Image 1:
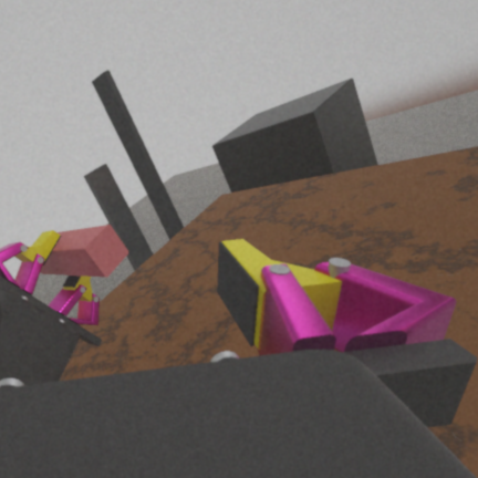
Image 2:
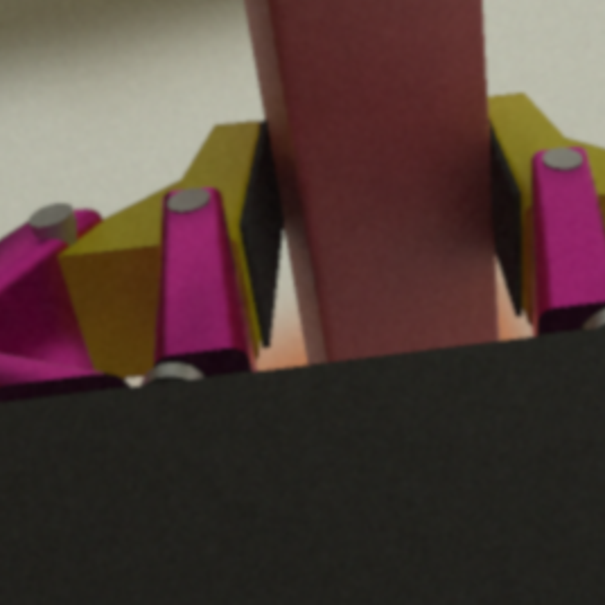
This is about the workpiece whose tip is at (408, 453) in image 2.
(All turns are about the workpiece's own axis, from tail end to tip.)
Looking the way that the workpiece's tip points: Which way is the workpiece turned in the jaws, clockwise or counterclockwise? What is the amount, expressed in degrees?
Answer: Counterclockwise, 16°

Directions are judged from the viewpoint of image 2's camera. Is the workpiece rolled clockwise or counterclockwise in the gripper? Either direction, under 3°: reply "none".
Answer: Counterclockwise

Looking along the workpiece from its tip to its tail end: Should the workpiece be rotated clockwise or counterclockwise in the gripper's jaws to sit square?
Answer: Counterclockwise

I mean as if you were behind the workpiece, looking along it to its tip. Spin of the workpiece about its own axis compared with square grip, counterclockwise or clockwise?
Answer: Counterclockwise
